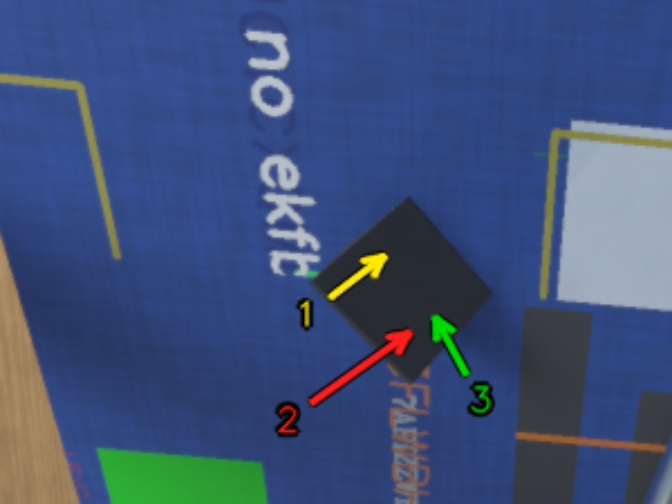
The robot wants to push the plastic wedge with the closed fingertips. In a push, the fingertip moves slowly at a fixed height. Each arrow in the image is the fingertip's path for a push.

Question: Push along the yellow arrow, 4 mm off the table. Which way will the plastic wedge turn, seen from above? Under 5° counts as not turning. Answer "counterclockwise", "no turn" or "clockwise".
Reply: clockwise
